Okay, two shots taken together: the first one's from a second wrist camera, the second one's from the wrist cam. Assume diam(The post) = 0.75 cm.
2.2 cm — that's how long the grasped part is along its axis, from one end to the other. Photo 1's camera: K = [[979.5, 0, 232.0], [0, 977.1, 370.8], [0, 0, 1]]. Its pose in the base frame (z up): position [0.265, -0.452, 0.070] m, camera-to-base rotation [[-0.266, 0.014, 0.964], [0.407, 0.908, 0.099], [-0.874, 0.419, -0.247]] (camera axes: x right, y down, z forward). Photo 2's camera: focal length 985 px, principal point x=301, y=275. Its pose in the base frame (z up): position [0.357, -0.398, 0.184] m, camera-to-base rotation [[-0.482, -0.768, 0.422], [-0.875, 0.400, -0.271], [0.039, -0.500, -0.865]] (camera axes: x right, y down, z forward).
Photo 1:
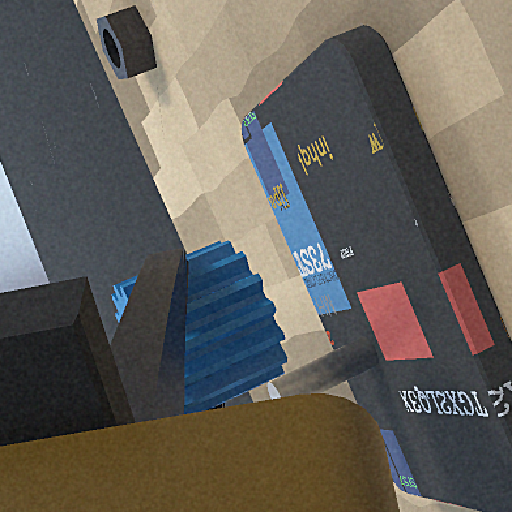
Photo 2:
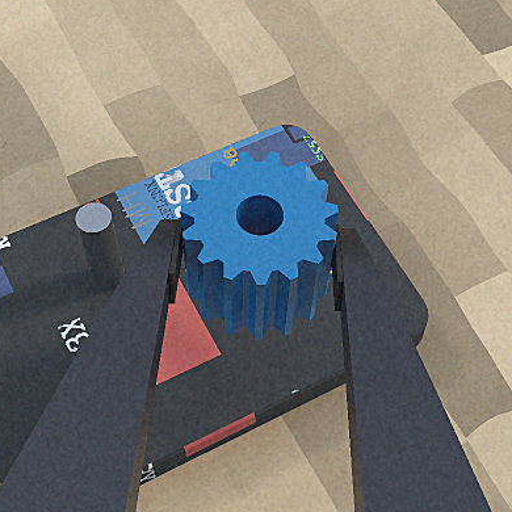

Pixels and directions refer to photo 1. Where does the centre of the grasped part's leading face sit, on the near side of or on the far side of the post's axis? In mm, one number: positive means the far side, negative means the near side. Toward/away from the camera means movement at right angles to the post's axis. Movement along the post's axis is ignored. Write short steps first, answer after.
Photo 1: leading end at x=249, y=309, post at x=275, y=397
Photo 2: leading end at x=257, y=275, post at x=93, y=217
Let g be the gap along the axis, d the offset away from photo 1's camera, and s the offset downward in photo 1
s ≈ -18.8 mm
In photo 1 it looks -3.0 mm out along the axis: 0.96 g + 0.27 d + 0.01 s = -3.0
In photo 2 it looks -18.5 mm out along the axis: 0.57 g + 0.79 d - 0.24 s = -18.5
Solving: g = 6.6 mm, d = -33.9 mm
Final answer: -33.9
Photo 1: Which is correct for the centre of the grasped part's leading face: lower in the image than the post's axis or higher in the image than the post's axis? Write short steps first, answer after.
Leading end at x=249, y=309, post at x=275, y=397
Gap along the axis ≈ 6.9 mm
Pushed straight on, it lands at x=280, y=294
Its miss has a component of 89.9 px toward the top of the picture
Scale that way ≈ 4.78 px/mm
Offset = 89.9 / 4.78 = 18.8 mm
Final answer: higher
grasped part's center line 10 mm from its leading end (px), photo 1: x=203, y=329
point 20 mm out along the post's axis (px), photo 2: x=78, y=160
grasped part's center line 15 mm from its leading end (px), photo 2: x=259, y=235
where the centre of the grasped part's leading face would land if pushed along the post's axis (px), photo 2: x=257, y=292
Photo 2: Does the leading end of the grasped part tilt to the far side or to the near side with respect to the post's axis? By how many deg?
1 degree to the far side
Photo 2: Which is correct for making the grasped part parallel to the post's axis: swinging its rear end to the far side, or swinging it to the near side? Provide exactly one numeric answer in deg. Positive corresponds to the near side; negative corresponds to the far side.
-1
